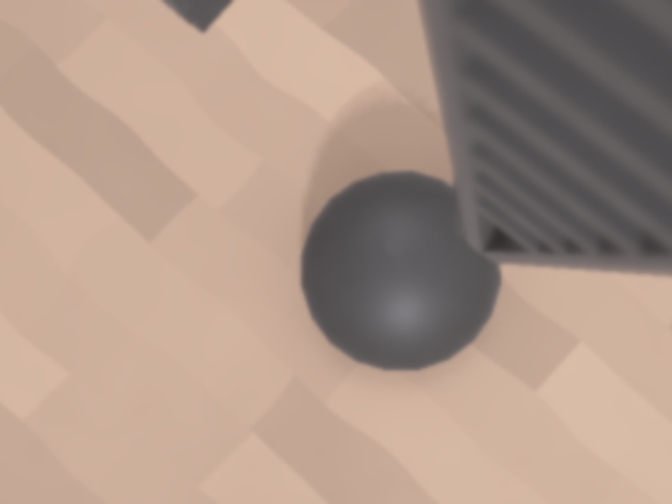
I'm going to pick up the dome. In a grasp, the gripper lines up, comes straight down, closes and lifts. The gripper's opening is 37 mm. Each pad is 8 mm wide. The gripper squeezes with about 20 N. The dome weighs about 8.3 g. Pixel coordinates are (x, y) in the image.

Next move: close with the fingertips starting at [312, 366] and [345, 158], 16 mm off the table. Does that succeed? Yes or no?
No
